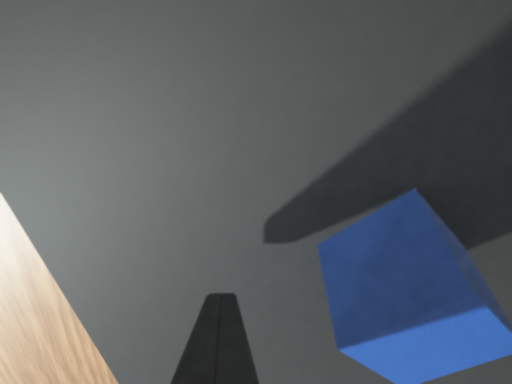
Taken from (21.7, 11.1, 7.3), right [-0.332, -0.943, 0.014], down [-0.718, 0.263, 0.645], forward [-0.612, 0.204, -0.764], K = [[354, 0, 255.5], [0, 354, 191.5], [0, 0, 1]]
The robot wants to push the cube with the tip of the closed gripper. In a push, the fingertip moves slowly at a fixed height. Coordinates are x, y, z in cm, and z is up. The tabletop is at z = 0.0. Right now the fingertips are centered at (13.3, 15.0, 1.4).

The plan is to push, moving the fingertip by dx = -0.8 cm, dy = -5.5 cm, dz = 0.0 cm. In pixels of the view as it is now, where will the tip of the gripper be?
(418, 275)

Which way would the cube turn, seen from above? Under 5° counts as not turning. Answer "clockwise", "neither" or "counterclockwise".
clockwise

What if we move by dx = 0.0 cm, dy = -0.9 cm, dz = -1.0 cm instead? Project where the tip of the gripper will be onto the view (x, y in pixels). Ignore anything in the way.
(250, 267)

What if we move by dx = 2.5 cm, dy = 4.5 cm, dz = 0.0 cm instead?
(37, 286)
